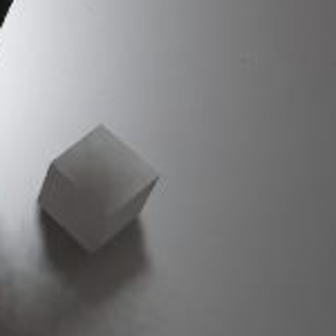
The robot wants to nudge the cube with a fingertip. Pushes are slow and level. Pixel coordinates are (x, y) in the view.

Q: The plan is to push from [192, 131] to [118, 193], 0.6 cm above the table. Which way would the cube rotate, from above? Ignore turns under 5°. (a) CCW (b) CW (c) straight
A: b
